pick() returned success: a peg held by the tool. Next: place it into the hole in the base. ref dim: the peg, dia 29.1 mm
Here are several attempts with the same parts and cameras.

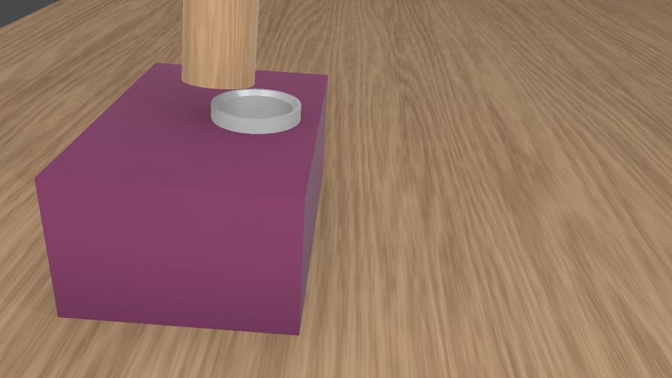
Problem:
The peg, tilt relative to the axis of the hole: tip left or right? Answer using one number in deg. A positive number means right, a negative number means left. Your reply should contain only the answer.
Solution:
-3.2

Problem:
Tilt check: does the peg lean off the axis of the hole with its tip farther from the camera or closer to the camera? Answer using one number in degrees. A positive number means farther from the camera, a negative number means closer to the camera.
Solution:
-6.7

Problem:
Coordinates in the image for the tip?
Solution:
[218, 81]

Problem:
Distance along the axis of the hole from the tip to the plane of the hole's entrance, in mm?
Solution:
8 mm

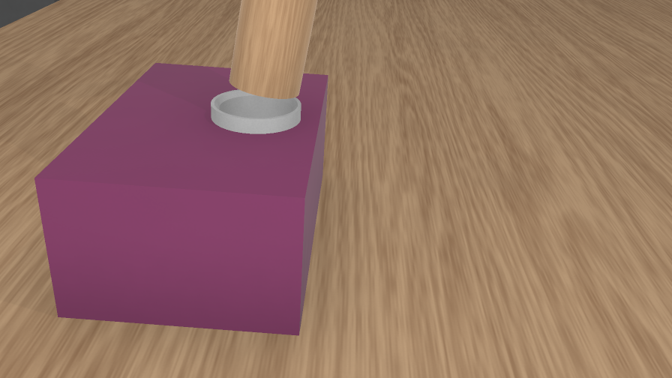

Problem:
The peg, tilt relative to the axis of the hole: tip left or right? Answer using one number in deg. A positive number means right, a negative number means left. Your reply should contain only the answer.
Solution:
-9.1

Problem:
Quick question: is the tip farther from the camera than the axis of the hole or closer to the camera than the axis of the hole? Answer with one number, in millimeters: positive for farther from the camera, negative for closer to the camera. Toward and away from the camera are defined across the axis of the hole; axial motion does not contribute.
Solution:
3

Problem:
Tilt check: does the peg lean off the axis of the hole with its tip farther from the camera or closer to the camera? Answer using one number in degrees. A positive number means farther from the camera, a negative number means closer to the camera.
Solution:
-2.2

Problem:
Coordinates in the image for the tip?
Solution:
[264, 86]

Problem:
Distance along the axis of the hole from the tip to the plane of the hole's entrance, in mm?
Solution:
6 mm

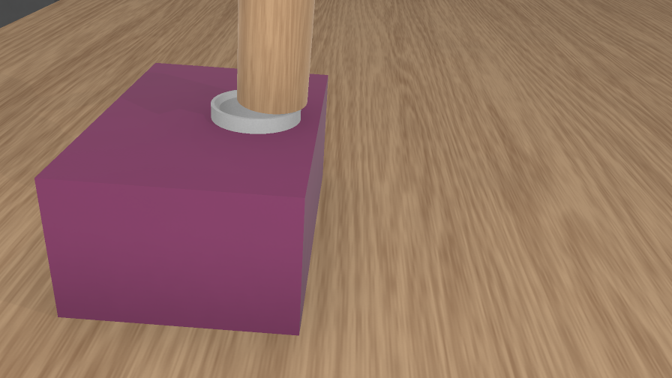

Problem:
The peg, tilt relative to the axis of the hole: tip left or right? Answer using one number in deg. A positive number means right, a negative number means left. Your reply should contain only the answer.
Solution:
-1.6

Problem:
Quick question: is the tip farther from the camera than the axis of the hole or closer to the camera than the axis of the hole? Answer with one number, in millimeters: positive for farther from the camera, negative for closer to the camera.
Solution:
1

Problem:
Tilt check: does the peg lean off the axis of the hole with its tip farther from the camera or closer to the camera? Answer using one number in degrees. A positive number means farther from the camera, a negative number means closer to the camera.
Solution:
4.6

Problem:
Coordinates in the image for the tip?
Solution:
[272, 99]

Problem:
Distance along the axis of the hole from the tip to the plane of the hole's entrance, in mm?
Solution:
1 mm

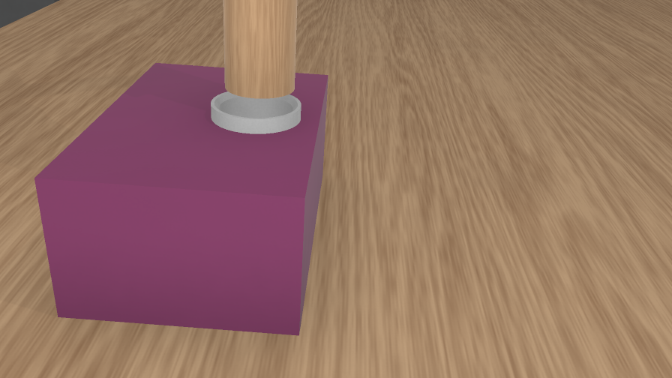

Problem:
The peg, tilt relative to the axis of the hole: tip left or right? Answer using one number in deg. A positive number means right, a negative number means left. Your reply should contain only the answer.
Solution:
0.0

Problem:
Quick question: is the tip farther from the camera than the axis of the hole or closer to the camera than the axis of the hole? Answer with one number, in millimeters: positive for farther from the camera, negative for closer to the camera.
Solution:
8

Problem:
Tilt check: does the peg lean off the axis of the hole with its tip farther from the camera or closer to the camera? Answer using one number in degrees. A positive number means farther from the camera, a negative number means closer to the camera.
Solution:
0.0

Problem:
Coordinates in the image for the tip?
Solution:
[260, 87]

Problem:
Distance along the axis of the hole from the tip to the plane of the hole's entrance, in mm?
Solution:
4 mm

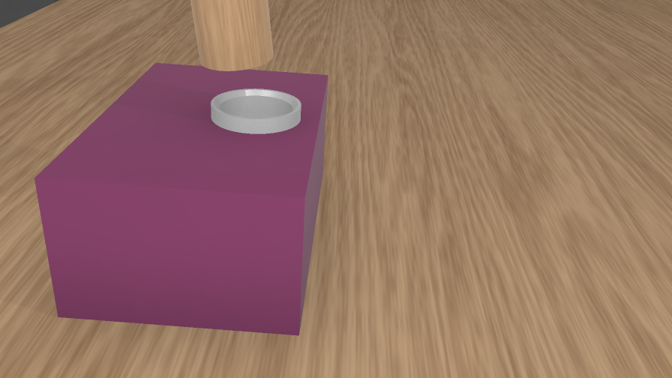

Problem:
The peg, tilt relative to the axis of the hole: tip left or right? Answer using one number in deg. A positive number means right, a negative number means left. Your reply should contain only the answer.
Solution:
6.4

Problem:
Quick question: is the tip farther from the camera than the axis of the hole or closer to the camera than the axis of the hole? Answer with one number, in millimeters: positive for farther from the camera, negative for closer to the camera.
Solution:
1

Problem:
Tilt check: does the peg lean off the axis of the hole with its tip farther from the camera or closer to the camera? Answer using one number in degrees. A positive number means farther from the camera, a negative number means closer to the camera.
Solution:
3.4

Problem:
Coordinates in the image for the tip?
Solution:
[236, 57]

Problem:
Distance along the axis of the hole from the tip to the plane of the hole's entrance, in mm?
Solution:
18 mm

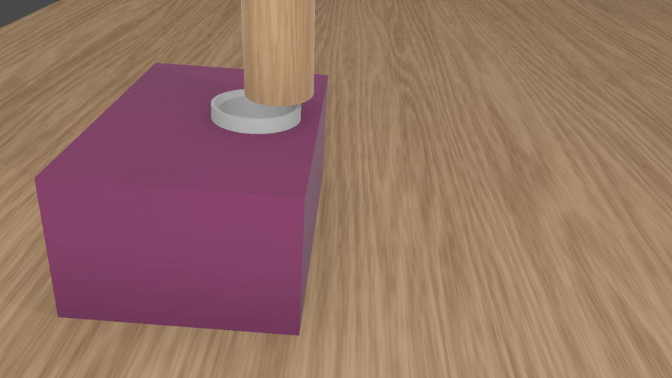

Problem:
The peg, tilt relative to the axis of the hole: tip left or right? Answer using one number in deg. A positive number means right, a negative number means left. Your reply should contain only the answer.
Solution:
1.9

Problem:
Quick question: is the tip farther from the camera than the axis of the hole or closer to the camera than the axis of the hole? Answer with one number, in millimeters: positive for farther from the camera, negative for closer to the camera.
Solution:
8

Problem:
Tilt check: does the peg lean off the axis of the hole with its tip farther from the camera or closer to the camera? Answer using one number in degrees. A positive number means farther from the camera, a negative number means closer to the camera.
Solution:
3.2

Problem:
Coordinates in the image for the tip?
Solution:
[279, 92]

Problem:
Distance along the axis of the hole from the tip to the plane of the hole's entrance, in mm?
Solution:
2 mm

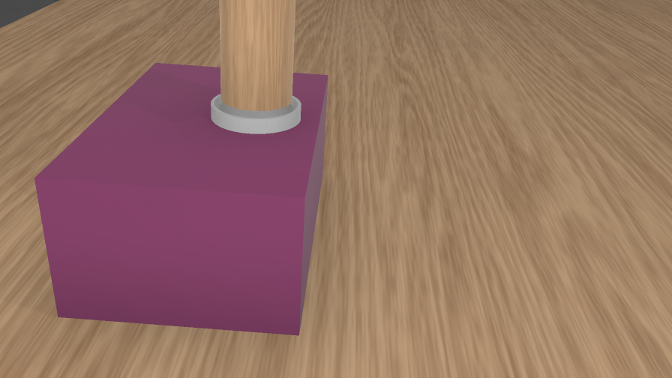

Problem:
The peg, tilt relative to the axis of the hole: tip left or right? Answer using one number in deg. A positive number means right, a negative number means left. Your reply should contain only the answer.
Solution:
-0.4

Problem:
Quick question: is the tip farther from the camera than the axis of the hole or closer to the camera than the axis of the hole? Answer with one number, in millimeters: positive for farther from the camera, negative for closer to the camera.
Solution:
0

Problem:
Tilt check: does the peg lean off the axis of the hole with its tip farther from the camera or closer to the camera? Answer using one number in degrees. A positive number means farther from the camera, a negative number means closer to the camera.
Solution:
-0.2

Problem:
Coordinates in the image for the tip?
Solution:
[256, 98]

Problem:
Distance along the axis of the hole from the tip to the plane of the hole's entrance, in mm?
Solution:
2 mm

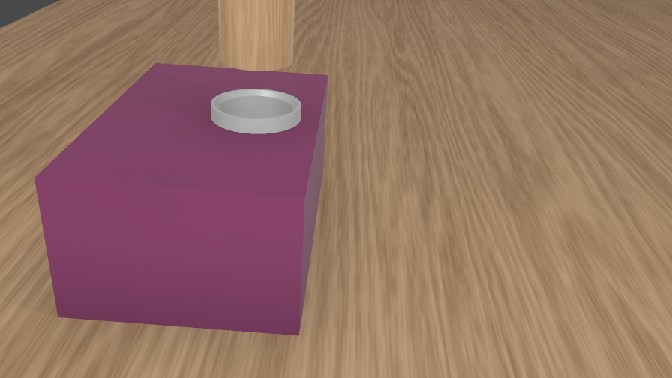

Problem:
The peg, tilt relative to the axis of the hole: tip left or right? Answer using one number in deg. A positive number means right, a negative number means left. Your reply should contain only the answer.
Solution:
0.0

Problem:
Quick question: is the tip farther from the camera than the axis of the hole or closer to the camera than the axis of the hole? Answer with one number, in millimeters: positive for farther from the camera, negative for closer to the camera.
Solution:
0

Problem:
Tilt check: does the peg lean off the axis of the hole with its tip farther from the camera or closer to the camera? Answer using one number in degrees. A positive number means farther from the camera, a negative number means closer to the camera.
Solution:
0.0

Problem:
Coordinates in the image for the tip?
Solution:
[256, 60]

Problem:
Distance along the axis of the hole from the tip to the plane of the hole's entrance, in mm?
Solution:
18 mm
